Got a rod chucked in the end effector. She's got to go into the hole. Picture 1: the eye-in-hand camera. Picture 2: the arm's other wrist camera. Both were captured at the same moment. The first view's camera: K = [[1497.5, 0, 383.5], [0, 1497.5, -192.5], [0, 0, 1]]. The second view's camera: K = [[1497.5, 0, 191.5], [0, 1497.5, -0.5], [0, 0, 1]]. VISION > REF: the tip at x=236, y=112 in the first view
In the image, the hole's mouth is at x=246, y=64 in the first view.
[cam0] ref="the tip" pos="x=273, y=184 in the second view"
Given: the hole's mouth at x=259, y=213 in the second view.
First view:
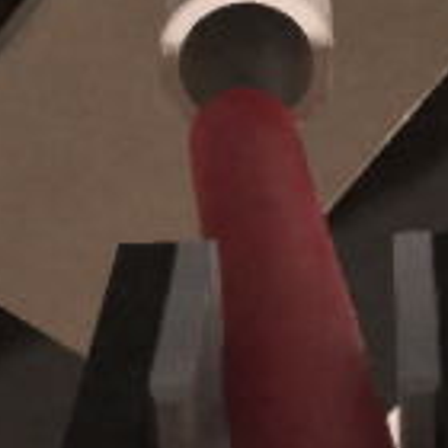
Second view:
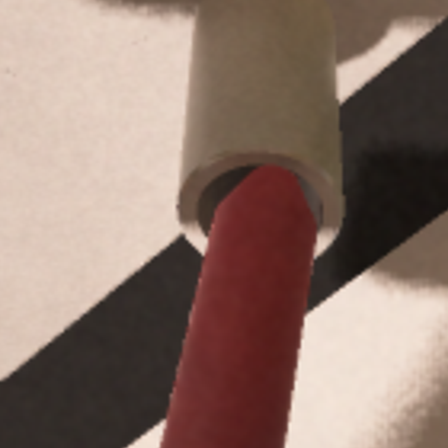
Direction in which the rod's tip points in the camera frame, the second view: [0.17, -0.57, 0.80]
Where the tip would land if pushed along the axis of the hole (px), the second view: x=273, y=179
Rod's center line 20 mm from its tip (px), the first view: x=263, y=229
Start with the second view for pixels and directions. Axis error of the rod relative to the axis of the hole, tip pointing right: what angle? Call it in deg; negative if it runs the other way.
7
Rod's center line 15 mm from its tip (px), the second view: x=248, y=313
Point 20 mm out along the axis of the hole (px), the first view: x=240, y=188
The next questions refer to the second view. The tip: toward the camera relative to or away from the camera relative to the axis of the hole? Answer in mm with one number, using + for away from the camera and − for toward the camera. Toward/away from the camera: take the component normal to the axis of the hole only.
-3.9
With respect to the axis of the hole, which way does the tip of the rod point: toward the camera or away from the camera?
Toward
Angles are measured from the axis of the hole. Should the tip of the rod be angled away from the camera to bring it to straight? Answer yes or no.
yes
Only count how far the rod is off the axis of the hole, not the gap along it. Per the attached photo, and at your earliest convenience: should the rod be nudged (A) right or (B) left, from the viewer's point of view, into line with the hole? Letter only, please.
B
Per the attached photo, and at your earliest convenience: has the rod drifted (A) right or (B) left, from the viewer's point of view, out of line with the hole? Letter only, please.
A
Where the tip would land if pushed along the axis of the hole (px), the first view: x=237, y=108
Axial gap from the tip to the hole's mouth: 0.6 mm
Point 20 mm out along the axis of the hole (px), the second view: x=256, y=387
